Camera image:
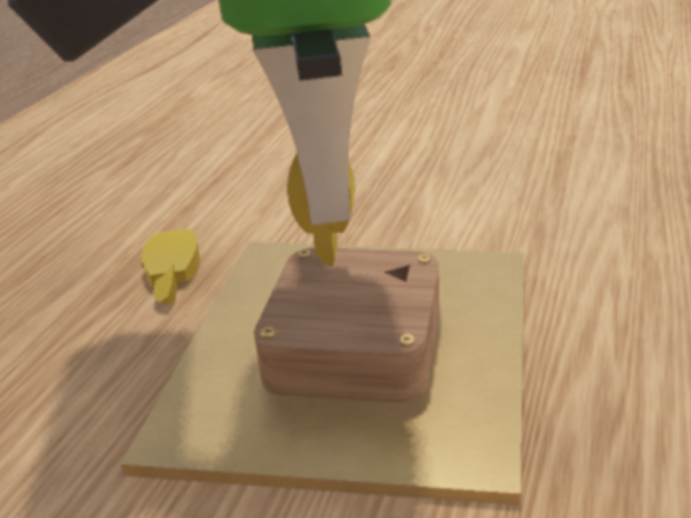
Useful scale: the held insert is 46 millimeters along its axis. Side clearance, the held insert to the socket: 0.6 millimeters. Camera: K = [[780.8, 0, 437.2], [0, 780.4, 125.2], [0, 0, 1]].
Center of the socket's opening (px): (399, 272)
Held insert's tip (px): (330, 263)
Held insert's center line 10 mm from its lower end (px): (327, 240)
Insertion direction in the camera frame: [0.03, 0.90, 0.43]
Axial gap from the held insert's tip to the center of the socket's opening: 2.3 mm
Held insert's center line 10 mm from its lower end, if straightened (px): (328, 239)
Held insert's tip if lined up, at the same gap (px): (399, 267)
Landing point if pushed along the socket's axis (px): (331, 269)
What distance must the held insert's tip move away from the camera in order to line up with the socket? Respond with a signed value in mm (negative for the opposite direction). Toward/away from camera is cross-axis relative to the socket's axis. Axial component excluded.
-6.4
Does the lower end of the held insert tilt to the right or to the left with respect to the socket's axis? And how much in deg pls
Right, 1°
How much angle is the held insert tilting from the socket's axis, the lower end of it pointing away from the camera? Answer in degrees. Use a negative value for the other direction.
+1
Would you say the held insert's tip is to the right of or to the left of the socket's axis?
Left
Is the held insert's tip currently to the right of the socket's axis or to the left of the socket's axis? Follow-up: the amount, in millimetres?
Left, 23.8 mm
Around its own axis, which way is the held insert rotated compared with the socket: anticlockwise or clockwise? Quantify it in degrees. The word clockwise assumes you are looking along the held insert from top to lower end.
Anticlockwise, 4°
